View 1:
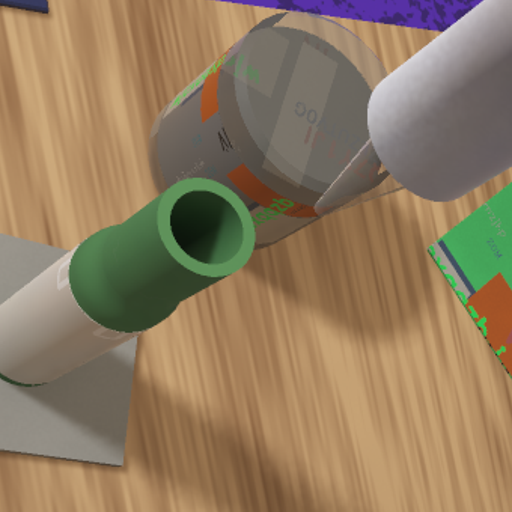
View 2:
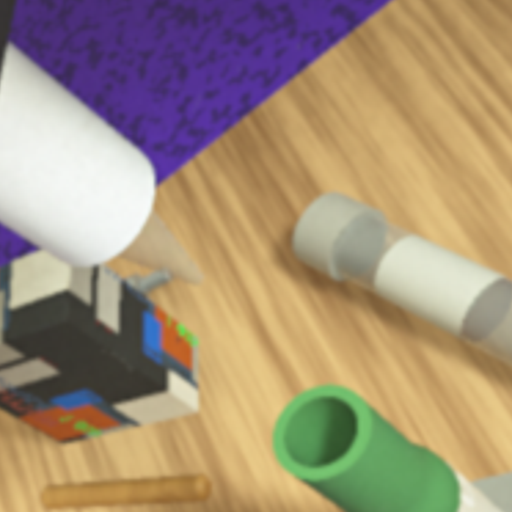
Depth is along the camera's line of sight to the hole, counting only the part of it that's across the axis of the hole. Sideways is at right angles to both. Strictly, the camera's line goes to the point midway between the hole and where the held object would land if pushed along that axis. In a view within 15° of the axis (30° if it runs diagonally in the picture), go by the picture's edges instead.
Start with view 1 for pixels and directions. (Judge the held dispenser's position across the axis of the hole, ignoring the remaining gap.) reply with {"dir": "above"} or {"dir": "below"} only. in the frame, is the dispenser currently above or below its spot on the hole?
{"dir": "below"}
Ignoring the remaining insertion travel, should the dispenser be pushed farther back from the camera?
Yes.
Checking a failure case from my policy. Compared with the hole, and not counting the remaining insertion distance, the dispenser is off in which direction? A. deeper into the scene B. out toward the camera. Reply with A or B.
B
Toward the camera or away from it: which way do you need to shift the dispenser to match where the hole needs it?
Away
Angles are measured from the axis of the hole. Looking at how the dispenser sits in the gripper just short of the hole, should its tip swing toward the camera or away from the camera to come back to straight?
Its tip should swing 3° away from the camera.
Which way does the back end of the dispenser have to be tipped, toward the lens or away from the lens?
Toward the lens
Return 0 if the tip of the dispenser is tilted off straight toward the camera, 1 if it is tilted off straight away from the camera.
0
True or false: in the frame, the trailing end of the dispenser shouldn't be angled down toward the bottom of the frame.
False
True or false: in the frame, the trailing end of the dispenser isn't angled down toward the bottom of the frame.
True
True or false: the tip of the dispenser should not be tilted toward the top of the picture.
False
